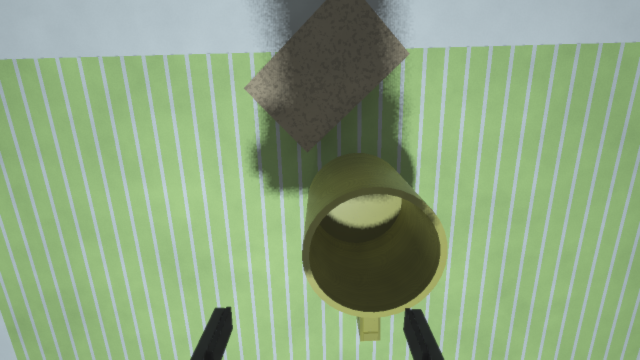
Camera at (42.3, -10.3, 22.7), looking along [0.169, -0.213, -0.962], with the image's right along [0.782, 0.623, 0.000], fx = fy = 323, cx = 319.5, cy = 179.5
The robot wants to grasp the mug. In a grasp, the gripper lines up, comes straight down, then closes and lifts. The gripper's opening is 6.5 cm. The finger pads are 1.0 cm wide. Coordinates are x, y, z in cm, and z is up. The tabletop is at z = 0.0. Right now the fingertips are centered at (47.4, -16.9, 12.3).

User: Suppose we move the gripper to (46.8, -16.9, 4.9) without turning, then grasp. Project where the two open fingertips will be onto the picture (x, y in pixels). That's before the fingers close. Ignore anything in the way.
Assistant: (256, 227) and (364, 228)

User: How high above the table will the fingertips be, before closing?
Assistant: 4.9 cm

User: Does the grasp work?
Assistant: Yes

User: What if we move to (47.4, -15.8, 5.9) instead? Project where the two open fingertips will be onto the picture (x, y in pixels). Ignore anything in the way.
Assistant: (272, 226) and (387, 227)

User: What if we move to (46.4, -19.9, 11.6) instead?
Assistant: (176, 340) and (331, 342)

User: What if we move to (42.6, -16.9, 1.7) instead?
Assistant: (213, 171) and (310, 171)
